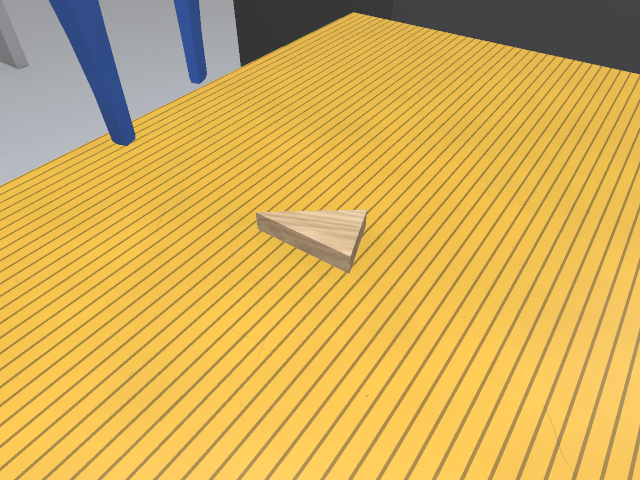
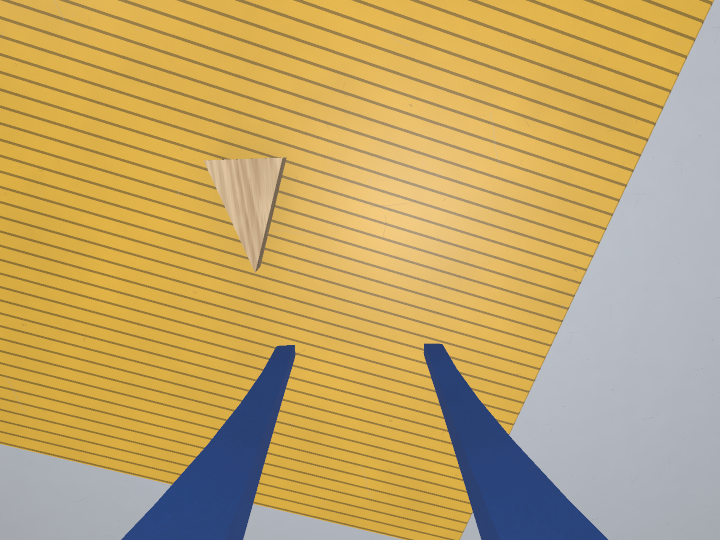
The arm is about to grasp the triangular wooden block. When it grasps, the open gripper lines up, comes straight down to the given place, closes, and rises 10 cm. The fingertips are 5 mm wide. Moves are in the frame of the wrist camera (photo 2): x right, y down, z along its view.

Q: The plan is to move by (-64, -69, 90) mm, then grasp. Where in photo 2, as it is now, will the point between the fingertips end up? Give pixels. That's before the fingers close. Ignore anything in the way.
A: (248, 199)

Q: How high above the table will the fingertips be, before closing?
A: 5 mm

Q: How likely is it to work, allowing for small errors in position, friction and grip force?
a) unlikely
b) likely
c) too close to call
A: b

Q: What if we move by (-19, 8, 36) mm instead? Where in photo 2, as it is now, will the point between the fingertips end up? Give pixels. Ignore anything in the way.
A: (316, 352)

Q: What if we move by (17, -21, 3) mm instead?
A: (407, 290)

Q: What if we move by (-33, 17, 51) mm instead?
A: (290, 364)

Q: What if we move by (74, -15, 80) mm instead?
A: (493, 294)

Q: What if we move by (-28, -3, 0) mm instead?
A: (280, 341)

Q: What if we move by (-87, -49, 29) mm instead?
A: (155, 221)

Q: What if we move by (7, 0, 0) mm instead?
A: (379, 349)
